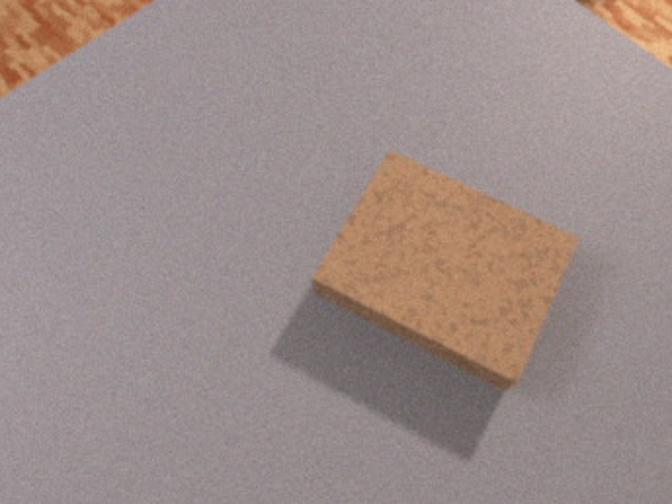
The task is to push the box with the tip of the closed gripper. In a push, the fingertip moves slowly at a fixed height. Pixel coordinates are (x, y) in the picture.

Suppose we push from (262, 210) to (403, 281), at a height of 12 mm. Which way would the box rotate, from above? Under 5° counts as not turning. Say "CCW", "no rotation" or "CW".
CCW
